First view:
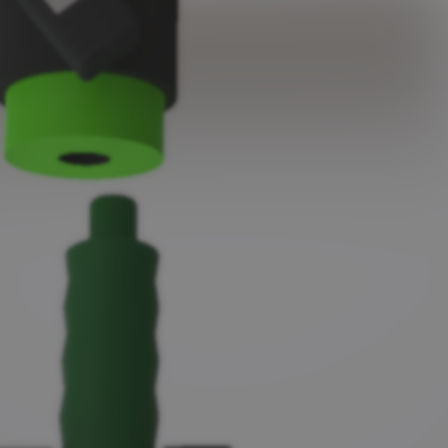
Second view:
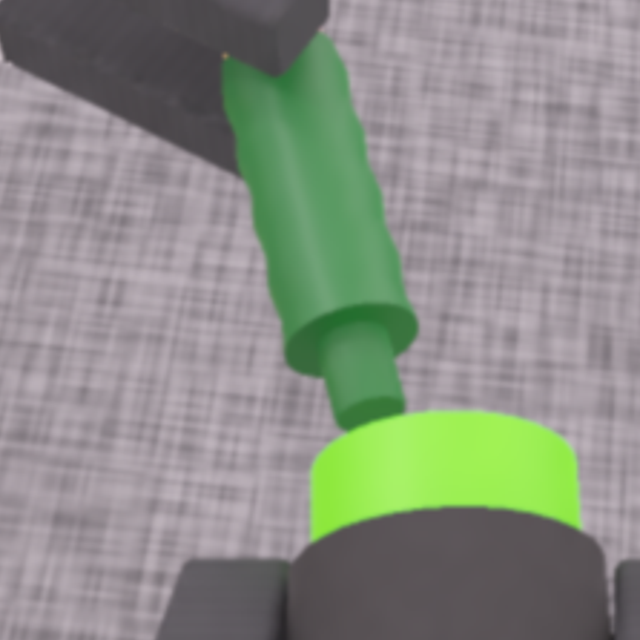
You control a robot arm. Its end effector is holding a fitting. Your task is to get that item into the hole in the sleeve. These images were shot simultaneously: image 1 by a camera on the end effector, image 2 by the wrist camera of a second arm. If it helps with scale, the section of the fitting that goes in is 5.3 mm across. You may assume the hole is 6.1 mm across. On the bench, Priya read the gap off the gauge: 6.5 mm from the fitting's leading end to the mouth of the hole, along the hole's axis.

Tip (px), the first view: x=113, y=203
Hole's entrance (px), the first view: x=84, y=159
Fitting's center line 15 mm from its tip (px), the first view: x=111, y=333
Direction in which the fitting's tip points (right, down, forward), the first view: [-0.02, -0.86, 0.51]
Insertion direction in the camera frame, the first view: [0.00, -0.95, 0.31]
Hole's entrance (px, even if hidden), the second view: x=444, y=472
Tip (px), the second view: x=371, y=415
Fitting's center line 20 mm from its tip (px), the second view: x=312, y=191
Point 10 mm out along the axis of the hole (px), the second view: x=440, y=344
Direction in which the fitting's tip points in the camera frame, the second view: [0.28, 0.77, -0.58]
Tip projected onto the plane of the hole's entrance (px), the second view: x=372, y=499
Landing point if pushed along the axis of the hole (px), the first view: x=114, y=146
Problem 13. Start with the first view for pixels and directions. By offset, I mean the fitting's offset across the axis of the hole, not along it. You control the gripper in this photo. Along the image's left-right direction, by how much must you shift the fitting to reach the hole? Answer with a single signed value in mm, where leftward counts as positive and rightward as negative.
+3 mm
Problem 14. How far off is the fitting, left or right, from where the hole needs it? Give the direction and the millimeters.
3 mm right
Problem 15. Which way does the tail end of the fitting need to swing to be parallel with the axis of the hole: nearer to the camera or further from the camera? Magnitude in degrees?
13° further
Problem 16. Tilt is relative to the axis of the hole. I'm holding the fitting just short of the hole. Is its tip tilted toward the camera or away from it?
Away from the camera.
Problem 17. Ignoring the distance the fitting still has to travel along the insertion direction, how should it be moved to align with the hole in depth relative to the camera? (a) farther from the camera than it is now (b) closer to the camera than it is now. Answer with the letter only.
a
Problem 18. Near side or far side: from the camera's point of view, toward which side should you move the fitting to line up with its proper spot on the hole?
Far side
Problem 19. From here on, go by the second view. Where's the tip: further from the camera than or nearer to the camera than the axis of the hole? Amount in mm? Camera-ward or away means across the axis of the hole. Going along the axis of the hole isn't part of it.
4 mm further
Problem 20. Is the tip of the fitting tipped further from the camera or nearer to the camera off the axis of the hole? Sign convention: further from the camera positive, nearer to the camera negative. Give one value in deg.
-1
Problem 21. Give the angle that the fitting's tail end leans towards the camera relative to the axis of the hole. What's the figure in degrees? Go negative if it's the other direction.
-1
